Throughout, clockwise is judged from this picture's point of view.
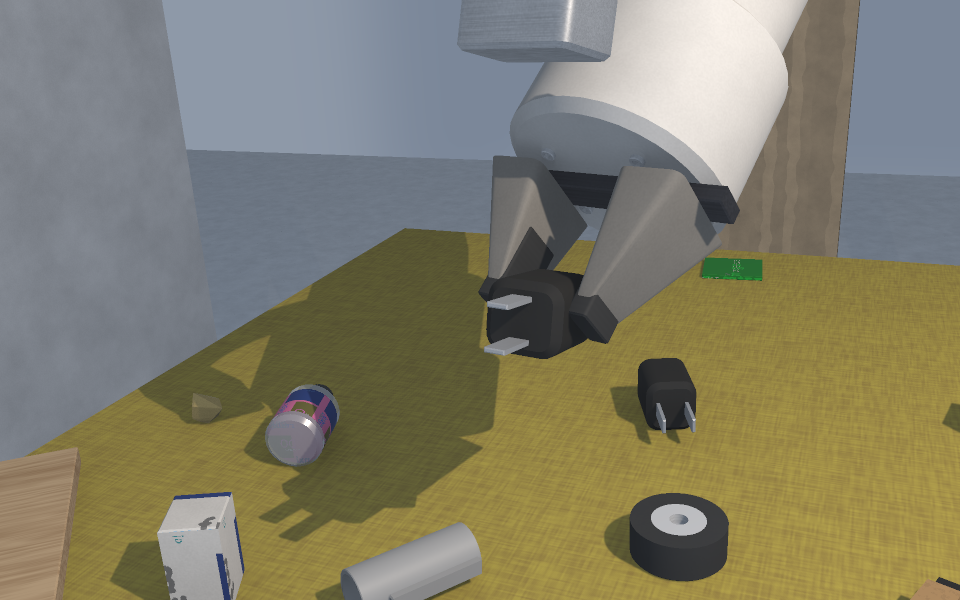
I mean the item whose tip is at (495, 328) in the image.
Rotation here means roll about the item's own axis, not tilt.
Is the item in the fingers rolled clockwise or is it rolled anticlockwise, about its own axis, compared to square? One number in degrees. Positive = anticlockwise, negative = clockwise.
0.0
